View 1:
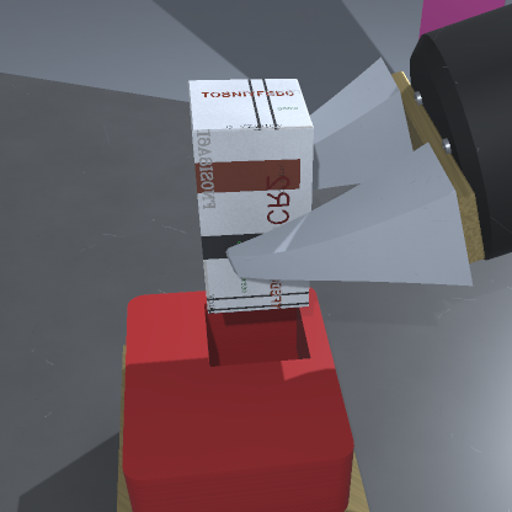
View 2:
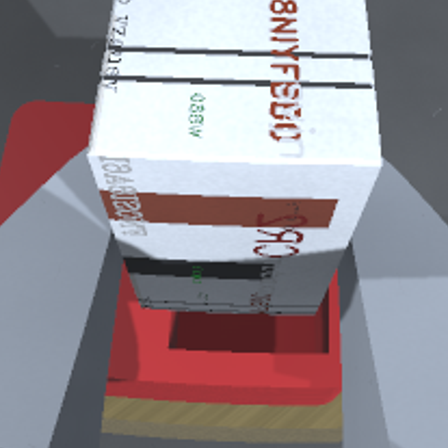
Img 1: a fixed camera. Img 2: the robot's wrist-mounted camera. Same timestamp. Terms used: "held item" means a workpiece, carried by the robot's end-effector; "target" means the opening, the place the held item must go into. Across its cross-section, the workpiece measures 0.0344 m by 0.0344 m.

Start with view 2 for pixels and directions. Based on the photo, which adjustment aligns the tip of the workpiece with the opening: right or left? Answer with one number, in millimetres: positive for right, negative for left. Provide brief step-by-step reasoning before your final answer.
Lower end at (231, 235), opening at (251, 278)
Gap along the axis ≈ 27.6 mm
Pushed straight in, it lands at (229, 276)
Its miss has a component of 21.8 px left
Scale that way ≈ 4.13 px/mm
Offset = 21.8 / 4.13 = 5.3 mm
So: 5.3
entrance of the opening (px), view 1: (255, 329)
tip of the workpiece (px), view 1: (254, 280)
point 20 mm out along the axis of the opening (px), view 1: (254, 288)
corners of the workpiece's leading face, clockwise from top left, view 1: (204, 256), (294, 251), (307, 306), (209, 313)
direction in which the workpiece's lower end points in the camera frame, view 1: [-0.06, 0.73, 0.68]
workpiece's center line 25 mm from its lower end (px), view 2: (233, 182)
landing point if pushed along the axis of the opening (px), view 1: (256, 338)
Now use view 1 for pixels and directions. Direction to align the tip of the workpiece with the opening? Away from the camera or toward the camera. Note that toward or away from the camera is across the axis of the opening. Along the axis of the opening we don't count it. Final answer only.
away
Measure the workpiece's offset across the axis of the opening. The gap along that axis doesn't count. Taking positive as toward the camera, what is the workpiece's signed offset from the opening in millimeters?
+5.3 mm
